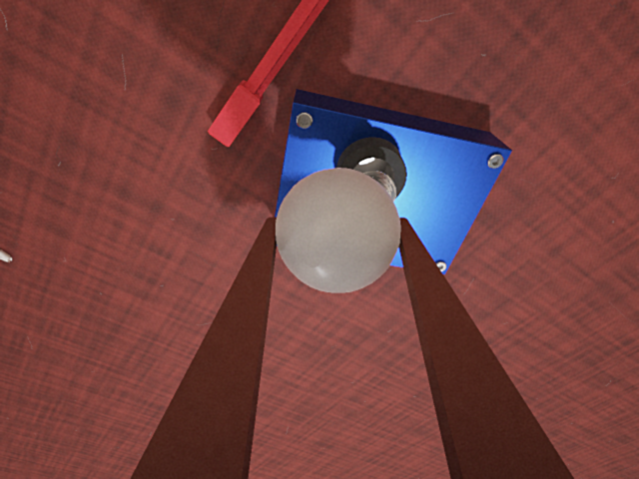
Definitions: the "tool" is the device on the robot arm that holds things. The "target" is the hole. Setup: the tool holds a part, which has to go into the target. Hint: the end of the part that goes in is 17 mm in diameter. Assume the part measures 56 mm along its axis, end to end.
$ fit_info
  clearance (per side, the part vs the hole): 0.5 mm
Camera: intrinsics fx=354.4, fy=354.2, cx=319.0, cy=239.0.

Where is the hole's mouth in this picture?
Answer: (372, 179)
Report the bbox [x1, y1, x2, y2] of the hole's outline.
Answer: [350, 158, 394, 198]
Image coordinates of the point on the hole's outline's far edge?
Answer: (377, 197)
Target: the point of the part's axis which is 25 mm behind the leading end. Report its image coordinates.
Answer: (353, 214)
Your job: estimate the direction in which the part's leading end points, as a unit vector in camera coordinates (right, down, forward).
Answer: [0.42, -0.41, 0.81]
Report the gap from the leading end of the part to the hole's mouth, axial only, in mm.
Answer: 10.3
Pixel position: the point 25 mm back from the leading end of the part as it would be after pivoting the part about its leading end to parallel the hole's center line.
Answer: (385, 226)
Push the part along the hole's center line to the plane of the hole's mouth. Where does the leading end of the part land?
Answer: (372, 179)
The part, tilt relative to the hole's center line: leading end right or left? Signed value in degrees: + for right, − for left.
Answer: 21
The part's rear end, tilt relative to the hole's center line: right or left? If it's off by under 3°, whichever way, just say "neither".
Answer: left
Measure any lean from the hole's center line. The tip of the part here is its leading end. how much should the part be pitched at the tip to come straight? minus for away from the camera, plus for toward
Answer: +16°
